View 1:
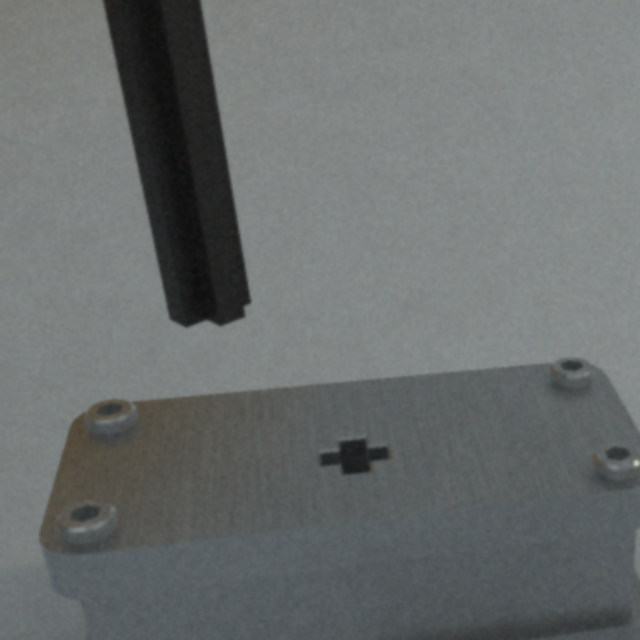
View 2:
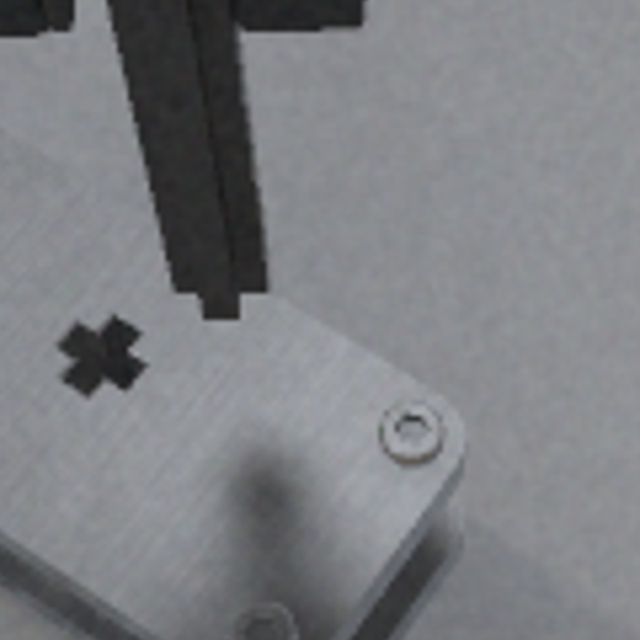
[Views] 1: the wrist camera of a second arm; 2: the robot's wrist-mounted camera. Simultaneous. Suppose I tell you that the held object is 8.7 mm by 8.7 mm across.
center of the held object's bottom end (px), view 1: [211, 311]
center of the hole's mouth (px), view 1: [354, 454]
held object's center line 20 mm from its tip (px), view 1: [179, 140]
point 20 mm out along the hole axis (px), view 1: [341, 318]
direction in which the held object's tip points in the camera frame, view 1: [0.01, 0.86, 0.50]
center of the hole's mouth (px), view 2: [101, 353]
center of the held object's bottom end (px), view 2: [222, 276]
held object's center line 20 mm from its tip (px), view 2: [202, 168]
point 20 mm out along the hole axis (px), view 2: [68, 263]
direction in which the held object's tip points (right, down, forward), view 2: [-0.01, 0.43, 0.90]
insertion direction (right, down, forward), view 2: [0.01, 0.44, 0.90]
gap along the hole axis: 25 mm
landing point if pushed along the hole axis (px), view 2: [246, 387]
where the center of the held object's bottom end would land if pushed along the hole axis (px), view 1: [239, 488]
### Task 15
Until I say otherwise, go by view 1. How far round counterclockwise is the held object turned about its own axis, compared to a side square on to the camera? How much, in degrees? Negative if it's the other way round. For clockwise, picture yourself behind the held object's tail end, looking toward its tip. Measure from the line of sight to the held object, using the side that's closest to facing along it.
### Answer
30
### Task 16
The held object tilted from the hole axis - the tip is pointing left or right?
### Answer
right
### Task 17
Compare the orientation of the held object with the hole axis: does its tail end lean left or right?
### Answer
left
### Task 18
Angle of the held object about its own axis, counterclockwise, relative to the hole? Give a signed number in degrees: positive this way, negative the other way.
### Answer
36
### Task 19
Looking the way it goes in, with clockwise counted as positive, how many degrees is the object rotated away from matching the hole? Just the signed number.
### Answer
-36
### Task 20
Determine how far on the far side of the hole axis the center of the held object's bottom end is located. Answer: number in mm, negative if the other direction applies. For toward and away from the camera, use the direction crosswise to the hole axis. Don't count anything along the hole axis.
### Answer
-5
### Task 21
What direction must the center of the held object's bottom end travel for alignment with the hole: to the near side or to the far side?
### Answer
far side
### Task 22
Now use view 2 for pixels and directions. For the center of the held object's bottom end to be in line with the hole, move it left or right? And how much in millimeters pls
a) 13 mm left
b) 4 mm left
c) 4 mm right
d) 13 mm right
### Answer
a
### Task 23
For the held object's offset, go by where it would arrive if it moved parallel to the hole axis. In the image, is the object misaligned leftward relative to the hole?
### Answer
No
